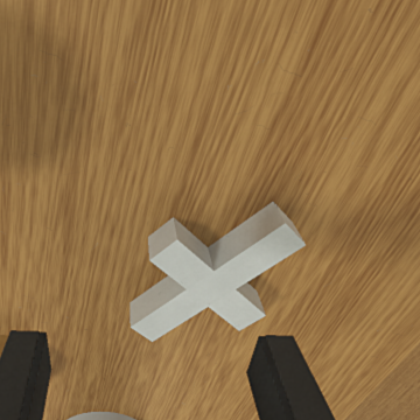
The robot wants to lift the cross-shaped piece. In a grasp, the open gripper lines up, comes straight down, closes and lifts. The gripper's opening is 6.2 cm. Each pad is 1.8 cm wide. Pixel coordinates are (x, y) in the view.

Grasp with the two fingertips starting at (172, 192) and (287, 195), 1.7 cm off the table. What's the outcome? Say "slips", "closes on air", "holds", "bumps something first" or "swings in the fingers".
closes on air
